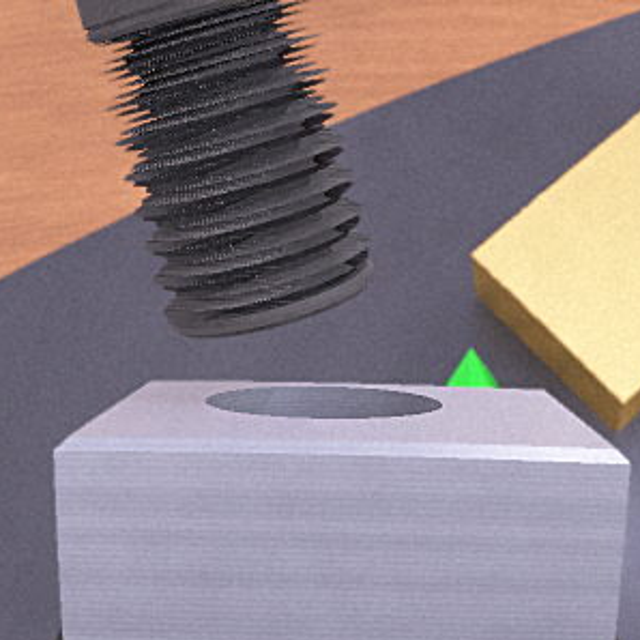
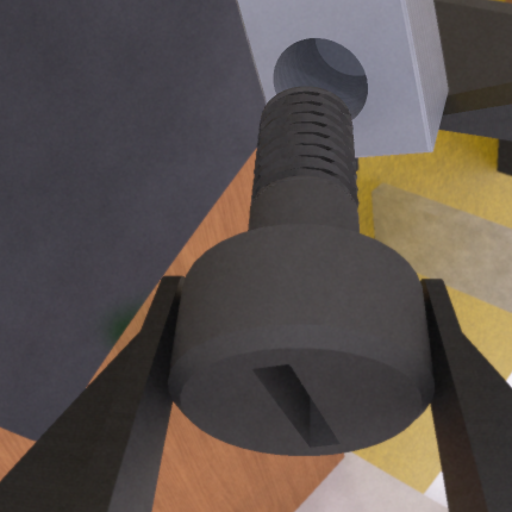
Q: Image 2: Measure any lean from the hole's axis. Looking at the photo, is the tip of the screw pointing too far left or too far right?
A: It's pointing too far left.
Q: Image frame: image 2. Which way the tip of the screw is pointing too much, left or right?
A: It points too much to the left.
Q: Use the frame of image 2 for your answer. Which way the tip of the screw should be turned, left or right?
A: It should be turned to the right.
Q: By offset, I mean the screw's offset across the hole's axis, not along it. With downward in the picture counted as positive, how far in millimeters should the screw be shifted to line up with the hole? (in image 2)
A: -5 mm
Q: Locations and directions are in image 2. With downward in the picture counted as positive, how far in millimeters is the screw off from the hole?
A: +5 mm
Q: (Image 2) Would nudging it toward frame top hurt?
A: No
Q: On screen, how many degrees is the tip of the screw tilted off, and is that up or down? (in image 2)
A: 11°, up
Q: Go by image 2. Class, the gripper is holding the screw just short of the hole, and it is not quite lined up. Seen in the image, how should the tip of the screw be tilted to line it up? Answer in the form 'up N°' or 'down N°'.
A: down 11°
